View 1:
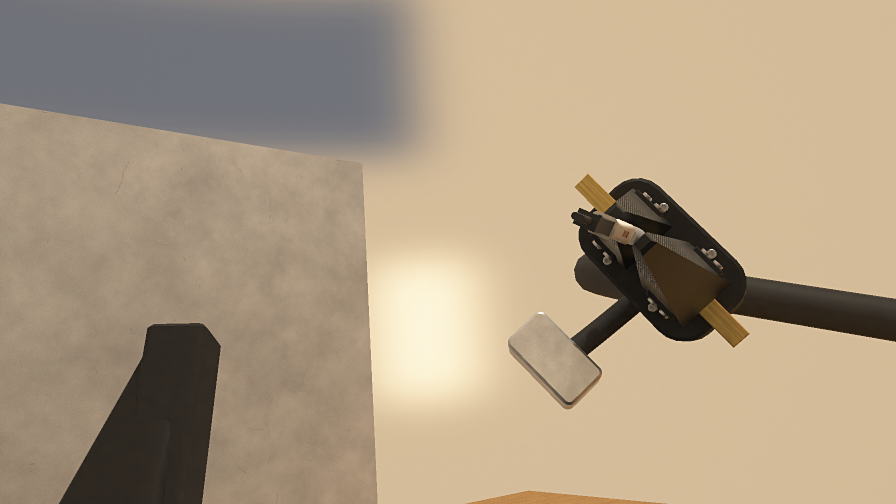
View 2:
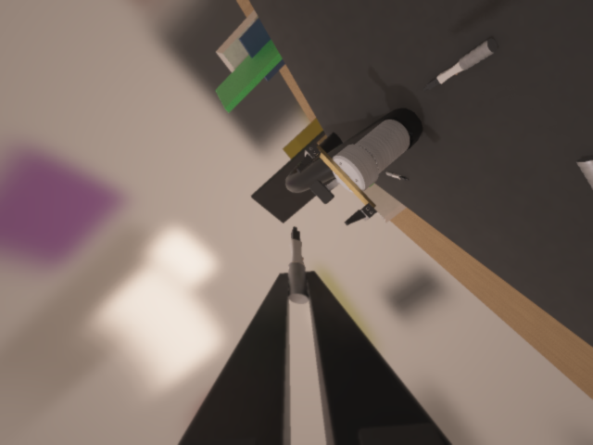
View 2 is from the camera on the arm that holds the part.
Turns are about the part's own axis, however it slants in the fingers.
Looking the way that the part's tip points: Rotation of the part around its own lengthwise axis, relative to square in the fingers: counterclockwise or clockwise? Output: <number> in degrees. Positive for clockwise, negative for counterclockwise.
21.4

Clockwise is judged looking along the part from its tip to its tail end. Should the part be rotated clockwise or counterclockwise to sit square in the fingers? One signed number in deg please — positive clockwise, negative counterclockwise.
21.4

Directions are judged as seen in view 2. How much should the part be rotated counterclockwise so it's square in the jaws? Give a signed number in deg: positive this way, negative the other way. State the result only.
21.4
